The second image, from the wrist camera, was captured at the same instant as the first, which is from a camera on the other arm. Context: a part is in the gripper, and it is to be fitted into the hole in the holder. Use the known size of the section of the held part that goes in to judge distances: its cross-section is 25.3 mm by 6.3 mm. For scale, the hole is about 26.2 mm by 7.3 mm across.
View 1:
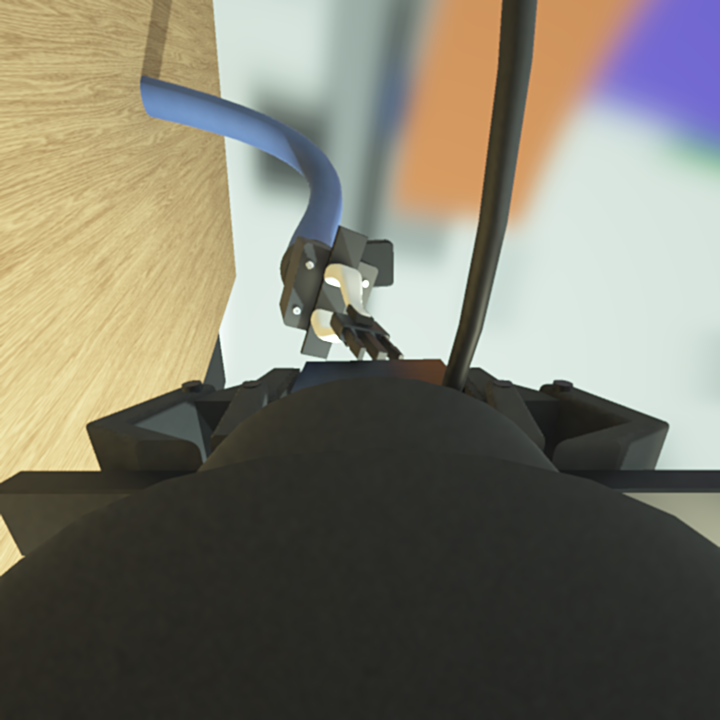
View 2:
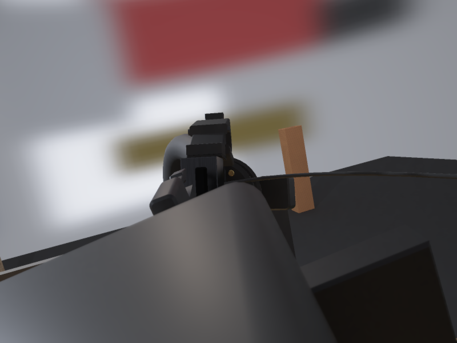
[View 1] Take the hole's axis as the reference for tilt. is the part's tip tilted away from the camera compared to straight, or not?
yes
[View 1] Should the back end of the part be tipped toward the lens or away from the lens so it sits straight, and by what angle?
Away from the lens, 13°
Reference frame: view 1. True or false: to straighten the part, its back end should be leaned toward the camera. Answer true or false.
false
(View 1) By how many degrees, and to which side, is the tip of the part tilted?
13° to the right
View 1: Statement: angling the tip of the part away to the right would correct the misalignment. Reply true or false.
false
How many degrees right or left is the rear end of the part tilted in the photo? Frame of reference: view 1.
13° left.
